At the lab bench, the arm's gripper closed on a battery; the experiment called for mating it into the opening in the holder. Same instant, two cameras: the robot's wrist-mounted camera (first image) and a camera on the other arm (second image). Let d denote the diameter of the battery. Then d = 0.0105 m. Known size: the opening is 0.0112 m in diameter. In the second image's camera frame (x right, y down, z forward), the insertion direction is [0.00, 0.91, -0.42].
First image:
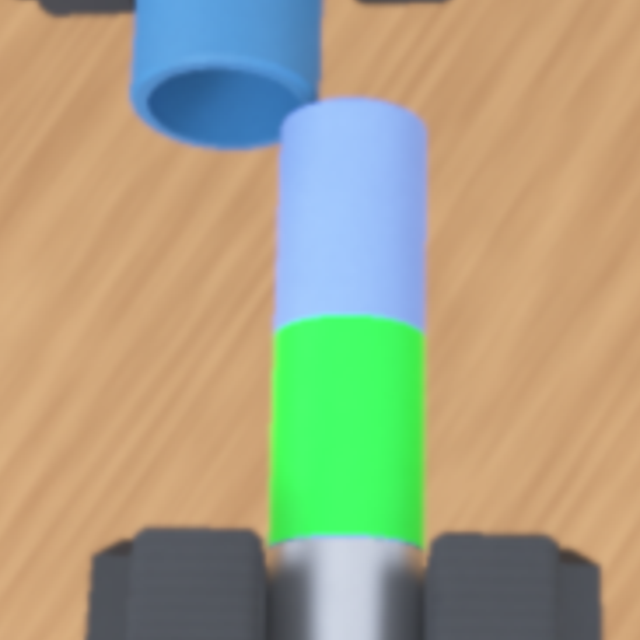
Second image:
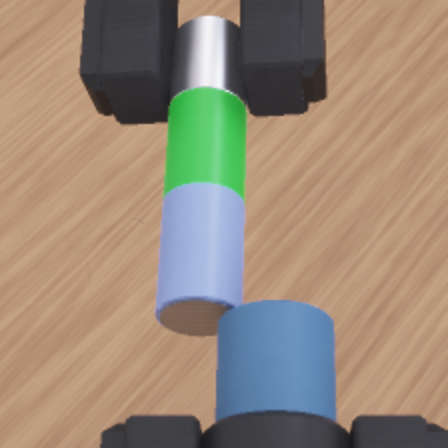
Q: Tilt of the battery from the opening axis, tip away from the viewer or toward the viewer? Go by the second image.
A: toward
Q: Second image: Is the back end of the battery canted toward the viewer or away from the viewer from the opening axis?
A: away
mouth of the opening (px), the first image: (224, 108)
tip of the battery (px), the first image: (353, 127)
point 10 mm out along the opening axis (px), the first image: (218, 233)
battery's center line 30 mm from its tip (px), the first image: (346, 533)
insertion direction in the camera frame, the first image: [0.02, -0.93, 0.36]
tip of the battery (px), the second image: (198, 319)
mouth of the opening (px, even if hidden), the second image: (275, 322)
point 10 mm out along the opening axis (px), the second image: (275, 248)
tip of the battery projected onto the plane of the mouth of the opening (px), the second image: (198, 327)
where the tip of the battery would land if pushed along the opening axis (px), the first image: (354, 113)
